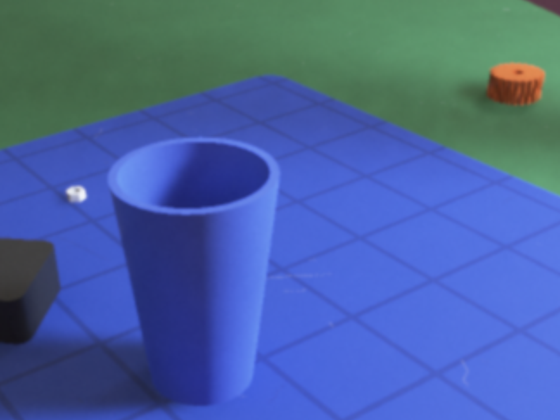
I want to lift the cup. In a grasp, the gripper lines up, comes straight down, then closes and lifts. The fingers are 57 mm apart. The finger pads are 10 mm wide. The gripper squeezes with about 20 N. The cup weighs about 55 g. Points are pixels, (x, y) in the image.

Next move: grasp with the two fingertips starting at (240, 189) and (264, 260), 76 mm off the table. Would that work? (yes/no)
no
